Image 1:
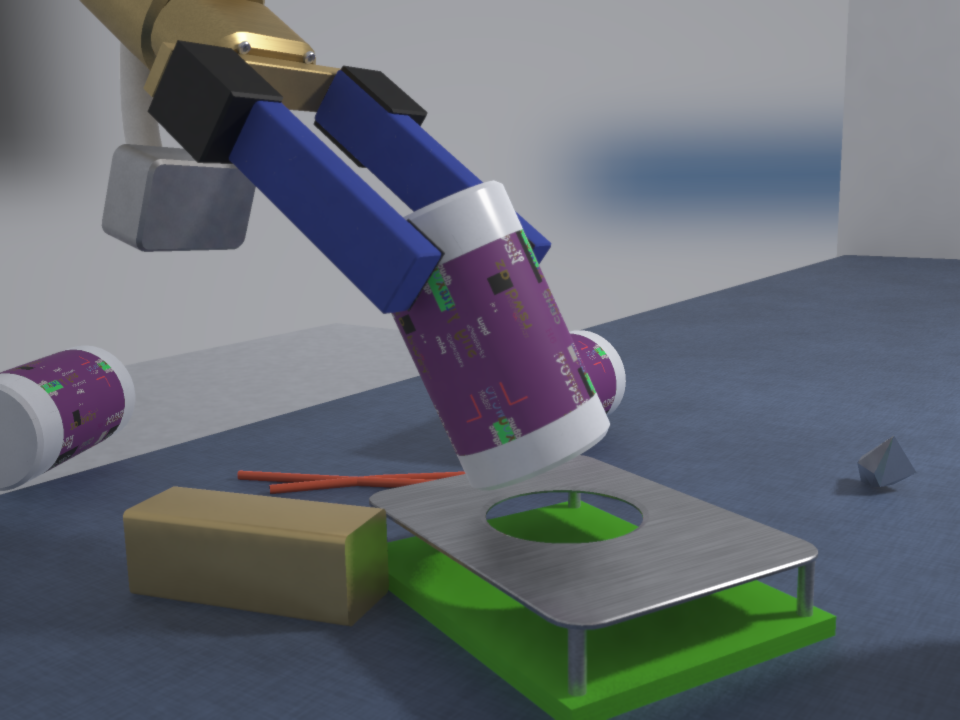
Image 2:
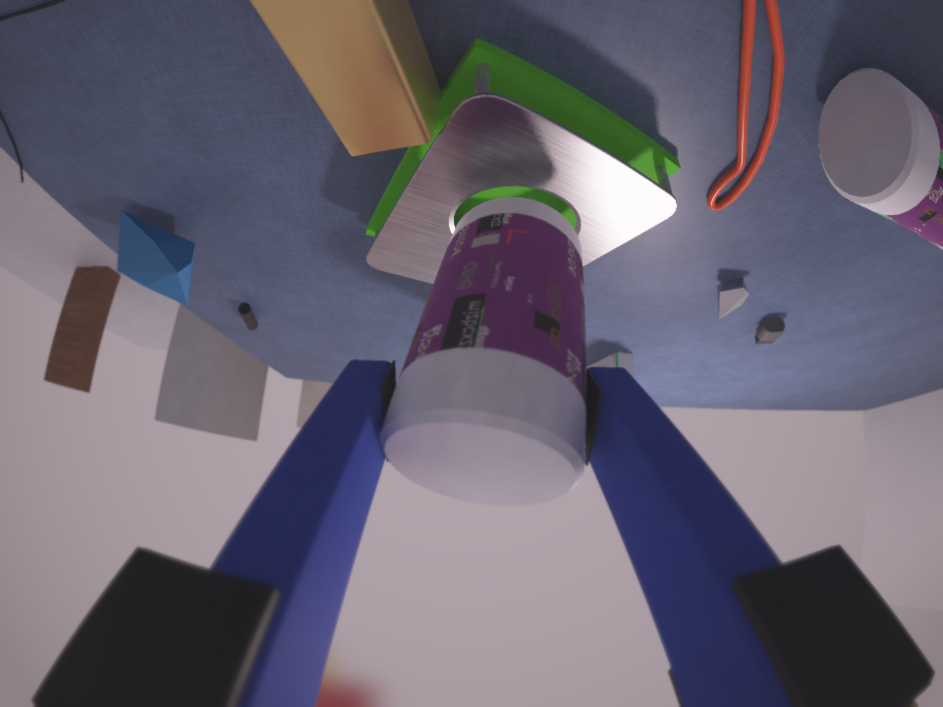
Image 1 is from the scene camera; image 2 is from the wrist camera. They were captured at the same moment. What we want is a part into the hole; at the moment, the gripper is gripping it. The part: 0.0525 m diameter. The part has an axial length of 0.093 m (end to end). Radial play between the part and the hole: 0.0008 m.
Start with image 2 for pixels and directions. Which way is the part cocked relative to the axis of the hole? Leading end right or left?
Right

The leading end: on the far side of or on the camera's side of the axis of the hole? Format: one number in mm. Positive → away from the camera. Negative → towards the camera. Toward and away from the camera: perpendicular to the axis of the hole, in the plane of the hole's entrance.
-8.2

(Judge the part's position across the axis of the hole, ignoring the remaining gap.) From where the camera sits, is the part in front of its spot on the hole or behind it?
in front

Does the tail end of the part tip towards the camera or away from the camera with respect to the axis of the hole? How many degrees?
Towards, 24°

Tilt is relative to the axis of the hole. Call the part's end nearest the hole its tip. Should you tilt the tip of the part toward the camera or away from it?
toward

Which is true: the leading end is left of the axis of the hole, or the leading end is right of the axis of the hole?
Right

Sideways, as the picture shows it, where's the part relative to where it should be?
Too far right
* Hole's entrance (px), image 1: [563, 512]
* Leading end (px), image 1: [542, 458]
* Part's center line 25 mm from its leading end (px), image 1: [512, 393]
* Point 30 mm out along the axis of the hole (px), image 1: [563, 428]
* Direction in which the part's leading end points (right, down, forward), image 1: [0.41, 0.91, 0.07]
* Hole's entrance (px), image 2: [514, 227]
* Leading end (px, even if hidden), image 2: [516, 252]
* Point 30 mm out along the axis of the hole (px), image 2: [513, 288]
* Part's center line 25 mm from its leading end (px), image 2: [509, 293]
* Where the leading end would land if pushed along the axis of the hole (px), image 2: [516, 216]
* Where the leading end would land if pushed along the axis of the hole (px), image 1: [542, 508]

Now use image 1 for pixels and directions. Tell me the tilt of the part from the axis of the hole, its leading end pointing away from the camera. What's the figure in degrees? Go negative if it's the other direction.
-5

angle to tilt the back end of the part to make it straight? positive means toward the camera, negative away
+5°

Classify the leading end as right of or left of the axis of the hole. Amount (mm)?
Left, 7.3 mm
